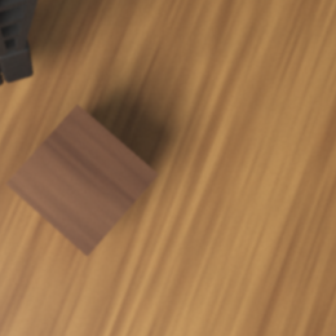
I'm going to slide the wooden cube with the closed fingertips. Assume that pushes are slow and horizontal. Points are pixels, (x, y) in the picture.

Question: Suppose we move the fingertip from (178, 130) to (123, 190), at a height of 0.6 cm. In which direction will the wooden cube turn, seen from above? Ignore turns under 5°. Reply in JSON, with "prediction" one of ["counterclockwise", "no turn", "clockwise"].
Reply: {"prediction": "clockwise"}
